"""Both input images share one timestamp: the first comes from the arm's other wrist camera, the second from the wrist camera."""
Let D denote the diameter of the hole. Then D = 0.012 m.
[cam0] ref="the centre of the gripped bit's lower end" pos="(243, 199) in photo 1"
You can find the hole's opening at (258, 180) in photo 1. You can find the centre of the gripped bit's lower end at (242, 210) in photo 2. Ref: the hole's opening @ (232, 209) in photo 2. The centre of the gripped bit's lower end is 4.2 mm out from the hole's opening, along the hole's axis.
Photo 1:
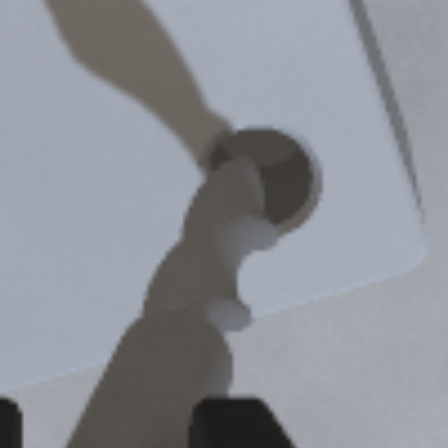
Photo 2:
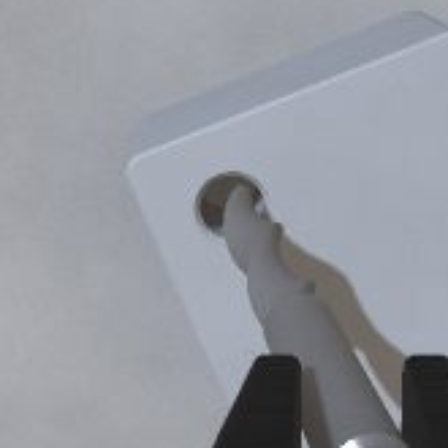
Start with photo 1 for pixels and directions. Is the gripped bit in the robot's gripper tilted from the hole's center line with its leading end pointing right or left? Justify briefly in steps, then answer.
Leading end at (243, 199)
50 mm back along its center line: (175, 361)
If it were straight, that would be at (232, 398)
The difference has a component of 58.4 px left
At about 11.8 px/mm, that's 58.4 / 11.8 = 4.9 mm
Its tail end leans asin(4.9 / 50) = 6° that way, so its leading end points right
Answer: right

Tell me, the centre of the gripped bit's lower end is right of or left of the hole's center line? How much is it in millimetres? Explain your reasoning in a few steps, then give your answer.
Leading end at (243, 199), hole at (258, 180)
Gap along the axis ≈ 4.2 mm
Pushed straight in, it lands at (244, 186)
Its miss has a component of 14.0 px left
Scale that way ≈ 9.04 px/mm
Offset = 14.0 / 9.04 = 1.5 mm
Answer: 1.5 mm left

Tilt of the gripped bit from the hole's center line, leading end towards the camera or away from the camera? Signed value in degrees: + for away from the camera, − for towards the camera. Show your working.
If it were straight, the gripped bit would be seen about 20° from end-on
It's seen about 17° from end-on
Its tail end leans 20 - 17 = 3° towards the camera, so its leading end points away from the camera
Answer: 3

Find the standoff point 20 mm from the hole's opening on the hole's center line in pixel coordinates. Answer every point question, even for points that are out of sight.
(256, 246)

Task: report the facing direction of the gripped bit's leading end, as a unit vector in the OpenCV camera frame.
[0.21, -0.24, 0.95]

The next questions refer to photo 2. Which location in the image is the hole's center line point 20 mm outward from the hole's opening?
(238, 240)

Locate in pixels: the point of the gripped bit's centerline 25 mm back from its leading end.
(266, 260)

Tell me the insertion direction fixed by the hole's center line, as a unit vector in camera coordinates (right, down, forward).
[-0.11, -0.25, 0.96]

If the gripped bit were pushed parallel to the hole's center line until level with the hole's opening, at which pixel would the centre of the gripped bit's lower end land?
(241, 204)

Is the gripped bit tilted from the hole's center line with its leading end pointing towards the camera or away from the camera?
towards

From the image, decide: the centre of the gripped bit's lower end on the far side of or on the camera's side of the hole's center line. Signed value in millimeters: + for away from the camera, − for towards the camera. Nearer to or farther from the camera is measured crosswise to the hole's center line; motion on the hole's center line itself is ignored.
-0.5
